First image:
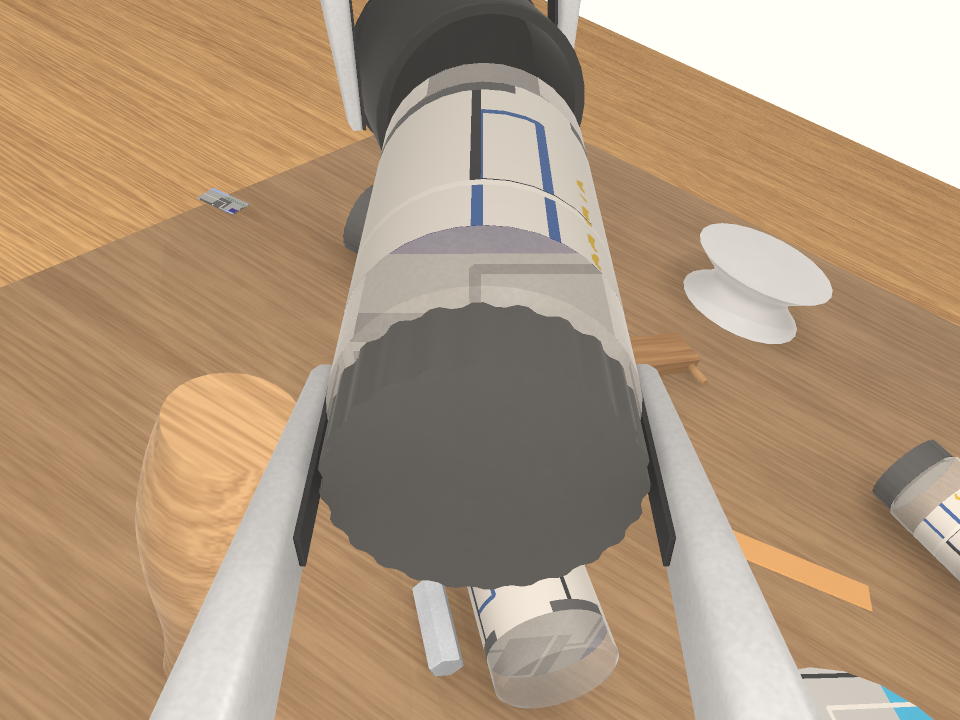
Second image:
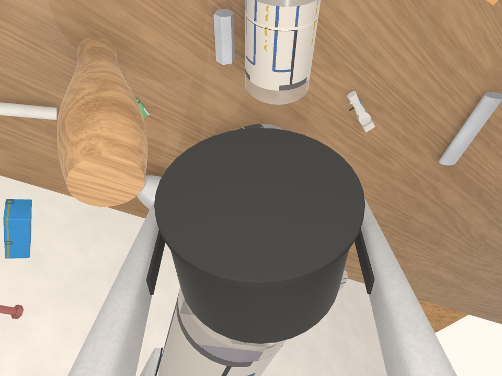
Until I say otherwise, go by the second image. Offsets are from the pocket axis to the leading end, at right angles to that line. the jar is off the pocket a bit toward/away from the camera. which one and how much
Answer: away, 3.3 mm

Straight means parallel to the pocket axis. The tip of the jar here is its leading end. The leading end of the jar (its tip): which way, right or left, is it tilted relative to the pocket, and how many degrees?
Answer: Right, 16°

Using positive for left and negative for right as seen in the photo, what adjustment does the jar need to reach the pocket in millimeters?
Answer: -4.8 mm

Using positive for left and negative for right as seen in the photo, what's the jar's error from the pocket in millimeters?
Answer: +4.8 mm

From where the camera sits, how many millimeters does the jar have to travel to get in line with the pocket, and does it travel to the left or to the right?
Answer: 4.8 mm, to the right
